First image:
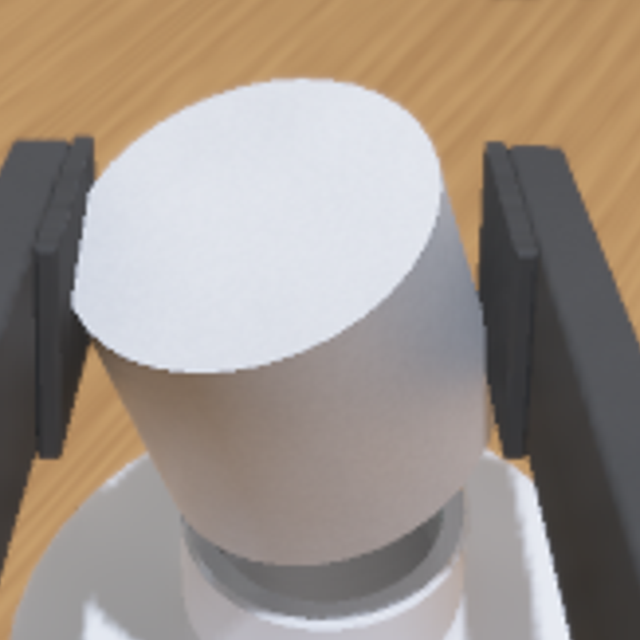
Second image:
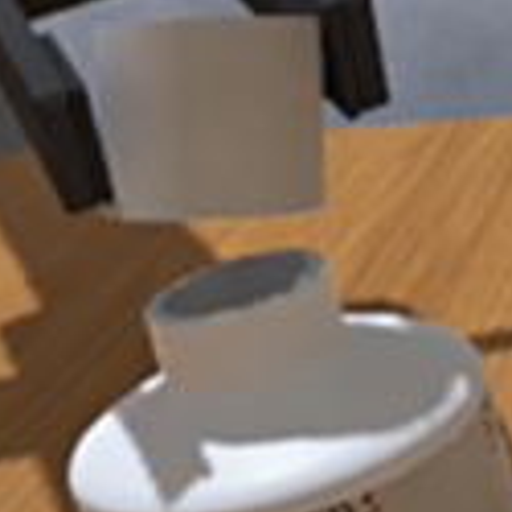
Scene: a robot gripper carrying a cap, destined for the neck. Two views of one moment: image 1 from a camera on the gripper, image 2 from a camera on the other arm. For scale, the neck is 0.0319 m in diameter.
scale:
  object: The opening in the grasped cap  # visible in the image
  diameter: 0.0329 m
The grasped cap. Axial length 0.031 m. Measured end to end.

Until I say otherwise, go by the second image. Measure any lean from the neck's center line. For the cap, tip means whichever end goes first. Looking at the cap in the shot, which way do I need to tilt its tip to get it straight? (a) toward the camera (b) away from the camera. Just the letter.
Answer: b
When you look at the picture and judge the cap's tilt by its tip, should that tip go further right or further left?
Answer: The tip should go further right.
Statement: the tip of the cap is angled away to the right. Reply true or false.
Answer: false
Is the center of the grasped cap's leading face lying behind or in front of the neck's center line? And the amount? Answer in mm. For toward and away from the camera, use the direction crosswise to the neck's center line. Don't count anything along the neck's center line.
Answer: 1 mm in front
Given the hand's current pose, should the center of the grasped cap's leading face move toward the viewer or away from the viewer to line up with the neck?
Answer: Away
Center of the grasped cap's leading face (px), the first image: [329, 408]
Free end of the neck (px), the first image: [326, 501]
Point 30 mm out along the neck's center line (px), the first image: [334, 297]
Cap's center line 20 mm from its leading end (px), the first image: [280, 286]
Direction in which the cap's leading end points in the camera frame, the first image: [0.21, 0.78, 0.59]
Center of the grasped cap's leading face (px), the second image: [214, 210]
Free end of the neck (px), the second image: [234, 283]
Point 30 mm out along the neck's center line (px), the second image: [183, 113]
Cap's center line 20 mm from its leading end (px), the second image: [209, 89]
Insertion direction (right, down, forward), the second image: [0.28, 0.95, 0.14]
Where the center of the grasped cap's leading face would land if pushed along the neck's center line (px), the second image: [236, 284]
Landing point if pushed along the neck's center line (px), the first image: [325, 493]
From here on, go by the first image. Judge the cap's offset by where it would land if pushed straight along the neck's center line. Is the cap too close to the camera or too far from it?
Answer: Too far
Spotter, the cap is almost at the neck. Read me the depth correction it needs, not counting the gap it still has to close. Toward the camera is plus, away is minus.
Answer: +1 mm
